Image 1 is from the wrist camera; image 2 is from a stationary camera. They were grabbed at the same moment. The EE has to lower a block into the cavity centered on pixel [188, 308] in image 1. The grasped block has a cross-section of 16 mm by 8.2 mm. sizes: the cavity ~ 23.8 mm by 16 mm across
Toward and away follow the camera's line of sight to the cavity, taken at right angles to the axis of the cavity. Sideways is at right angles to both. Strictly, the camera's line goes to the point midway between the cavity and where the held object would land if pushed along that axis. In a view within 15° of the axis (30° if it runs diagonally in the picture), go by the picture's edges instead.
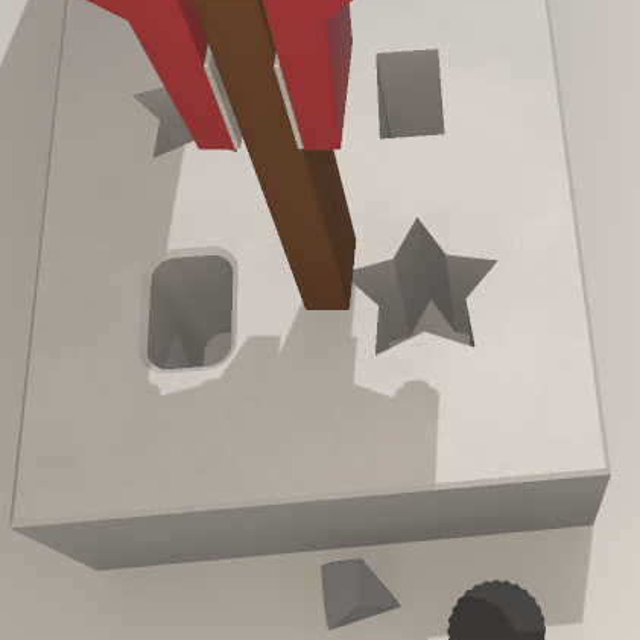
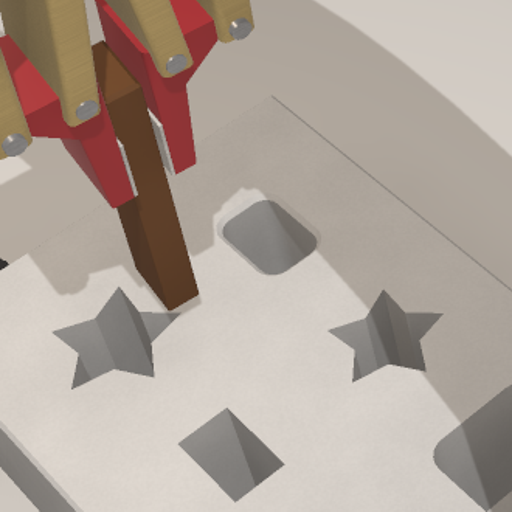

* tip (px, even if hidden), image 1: (331, 275)
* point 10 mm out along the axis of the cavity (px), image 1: (173, 286)
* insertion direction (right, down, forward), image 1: [-0.01, 0.41, 0.91]
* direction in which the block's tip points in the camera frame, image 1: [0.00, 0.50, 0.87]
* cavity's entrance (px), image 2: (268, 233)
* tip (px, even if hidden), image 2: (168, 282)
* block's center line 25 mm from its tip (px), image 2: (149, 220)
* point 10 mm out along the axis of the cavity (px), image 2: (260, 207)
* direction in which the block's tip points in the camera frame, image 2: [-0.05, 0.63, 0.78]
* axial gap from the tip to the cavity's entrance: 7.3 mm
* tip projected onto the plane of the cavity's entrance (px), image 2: (175, 301)
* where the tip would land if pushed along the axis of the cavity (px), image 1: (337, 291)
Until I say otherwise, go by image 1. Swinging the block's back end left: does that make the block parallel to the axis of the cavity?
yes
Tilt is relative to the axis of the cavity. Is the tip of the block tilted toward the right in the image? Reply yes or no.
no
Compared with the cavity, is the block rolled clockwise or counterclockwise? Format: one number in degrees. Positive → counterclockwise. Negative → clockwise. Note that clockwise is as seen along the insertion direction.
-5.4
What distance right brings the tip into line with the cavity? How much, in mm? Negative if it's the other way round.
-26.5
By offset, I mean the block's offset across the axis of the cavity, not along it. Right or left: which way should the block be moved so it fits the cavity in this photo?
left
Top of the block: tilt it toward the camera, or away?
Toward
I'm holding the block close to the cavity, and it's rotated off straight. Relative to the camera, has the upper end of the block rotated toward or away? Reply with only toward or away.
away
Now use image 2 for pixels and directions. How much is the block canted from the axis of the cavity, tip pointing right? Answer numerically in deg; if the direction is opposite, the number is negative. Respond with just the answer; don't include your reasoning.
-2.4
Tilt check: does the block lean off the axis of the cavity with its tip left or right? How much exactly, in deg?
2.4 deg left
